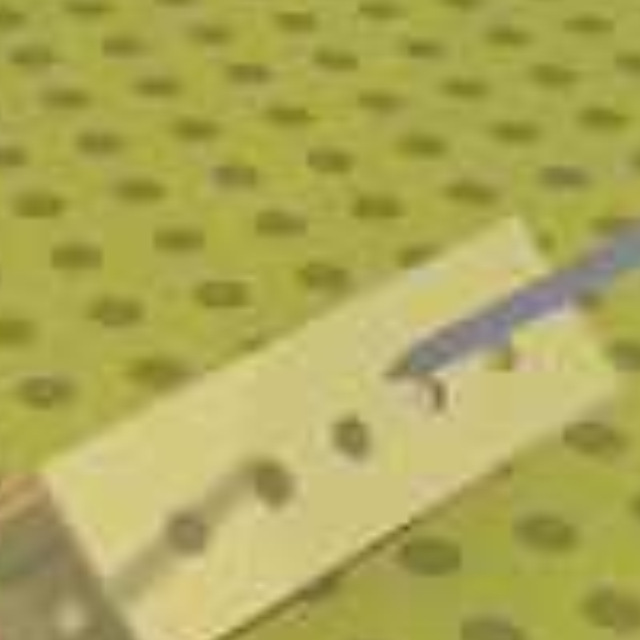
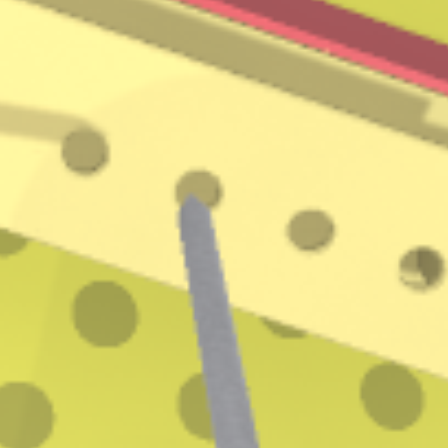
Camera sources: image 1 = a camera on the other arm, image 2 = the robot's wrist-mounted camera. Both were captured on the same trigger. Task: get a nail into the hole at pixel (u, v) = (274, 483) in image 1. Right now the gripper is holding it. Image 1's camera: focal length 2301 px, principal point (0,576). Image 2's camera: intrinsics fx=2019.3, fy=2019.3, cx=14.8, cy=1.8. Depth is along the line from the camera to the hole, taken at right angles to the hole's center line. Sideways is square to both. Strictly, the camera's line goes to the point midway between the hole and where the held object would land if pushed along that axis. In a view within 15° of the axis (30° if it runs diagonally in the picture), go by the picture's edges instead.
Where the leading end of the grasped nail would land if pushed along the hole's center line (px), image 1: (318,422)
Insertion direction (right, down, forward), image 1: [-0.44, 0.31, 0.84]
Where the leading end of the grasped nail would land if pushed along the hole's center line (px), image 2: (180,156)
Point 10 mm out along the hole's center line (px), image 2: (87,187)
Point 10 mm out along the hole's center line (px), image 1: (328,448)
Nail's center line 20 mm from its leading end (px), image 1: (517,309)
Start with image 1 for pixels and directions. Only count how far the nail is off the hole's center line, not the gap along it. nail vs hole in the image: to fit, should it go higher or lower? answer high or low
low
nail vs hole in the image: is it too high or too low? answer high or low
high
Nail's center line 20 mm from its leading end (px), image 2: (208,290)
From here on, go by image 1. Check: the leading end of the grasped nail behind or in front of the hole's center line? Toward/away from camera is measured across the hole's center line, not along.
Behind
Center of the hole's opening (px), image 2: (84,154)
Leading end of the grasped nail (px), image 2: (190,196)
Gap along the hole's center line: 12 mm
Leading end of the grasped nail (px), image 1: (383,379)
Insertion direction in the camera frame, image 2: [0.00, -0.26, 0.97]
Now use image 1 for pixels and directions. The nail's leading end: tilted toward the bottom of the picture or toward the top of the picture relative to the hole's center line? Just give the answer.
Up
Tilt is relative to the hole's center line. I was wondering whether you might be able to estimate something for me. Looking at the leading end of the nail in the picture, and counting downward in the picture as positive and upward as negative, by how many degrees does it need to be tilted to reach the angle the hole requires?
+4°
